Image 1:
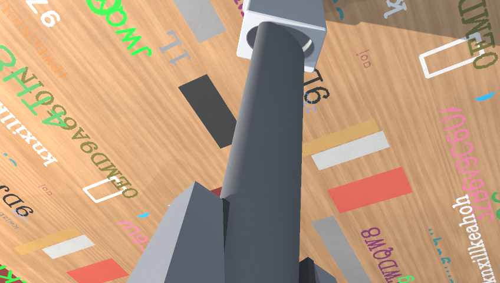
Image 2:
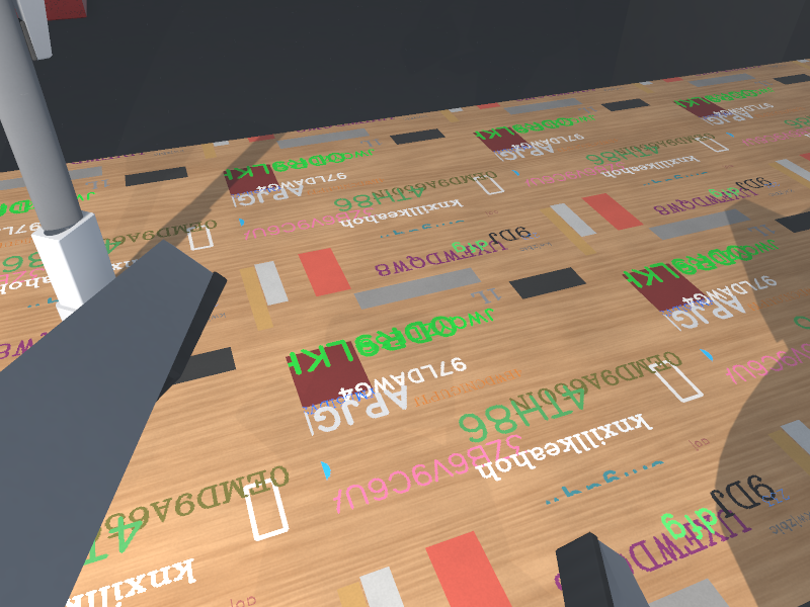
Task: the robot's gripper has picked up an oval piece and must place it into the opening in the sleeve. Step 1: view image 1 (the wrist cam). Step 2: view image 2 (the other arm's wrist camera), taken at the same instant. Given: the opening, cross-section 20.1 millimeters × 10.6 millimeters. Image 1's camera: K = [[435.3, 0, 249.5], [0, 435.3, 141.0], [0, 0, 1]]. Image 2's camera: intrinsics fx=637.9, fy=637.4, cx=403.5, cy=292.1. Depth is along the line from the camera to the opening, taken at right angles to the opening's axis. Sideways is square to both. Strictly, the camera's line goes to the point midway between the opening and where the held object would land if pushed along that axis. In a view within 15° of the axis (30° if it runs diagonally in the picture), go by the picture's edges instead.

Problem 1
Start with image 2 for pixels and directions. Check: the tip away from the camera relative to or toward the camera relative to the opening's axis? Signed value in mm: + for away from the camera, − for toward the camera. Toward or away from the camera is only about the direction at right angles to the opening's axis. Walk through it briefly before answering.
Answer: Image 2: tip at (63, 222), opening at (63, 223)
Image 1: tip at (281, 43), opening at (280, 43)
Let g be the gap along the axis, d the offset away from image 2's camera, and s the offset to the right in image 2
s ≈ 0.1 mm
In image 2 it looks 0.5 mm out along the axis: 0.87 g + 0.49 d = 0.5
In image 1 it looks 0.0 mm out along the axis: 0.4 g - 0.58 d + 0.71 s = 0.0
Solving: g = 0.4 mm, d = 0.4 mm
So: 0.4

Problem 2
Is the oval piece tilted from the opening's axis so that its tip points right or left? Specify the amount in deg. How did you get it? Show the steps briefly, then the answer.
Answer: Tip at (63, 222)
50 mm back along its center line: (26, 118)
If it were straight, that would be at (23, 116)
The difference has a component of 2.0 px right
At about 2.81 px/mm, that's 2.0 / 2.81 = 0.7 mm
Its rear end leans asin(0.7 / 50) = 1° that way, so its tip points left
So: left, 1°

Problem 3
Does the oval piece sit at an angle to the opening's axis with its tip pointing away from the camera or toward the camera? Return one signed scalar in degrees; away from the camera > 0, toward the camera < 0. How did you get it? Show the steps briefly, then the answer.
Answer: If it were straight, the oval piece would be seen about 61° from end-on
It's seen about 58° from end-on
Its rear end leans 61 - 58 = 3° toward the camera, so its tip points away from the camera
So: 3

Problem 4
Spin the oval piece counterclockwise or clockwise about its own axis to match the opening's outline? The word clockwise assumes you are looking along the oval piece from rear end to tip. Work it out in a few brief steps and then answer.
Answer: Across its tip, its midline runs from (42, 228) to (82, 216)
Matched to the opening, that would run from (49, 232) to (76, 212)
So it's rolled about 31° clockwise
So: counterclockwise
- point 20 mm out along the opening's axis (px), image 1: (278, 75)
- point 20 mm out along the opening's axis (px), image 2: (48, 184)
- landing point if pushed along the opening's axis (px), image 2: (63, 223)
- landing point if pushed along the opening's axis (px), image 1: (281, 42)
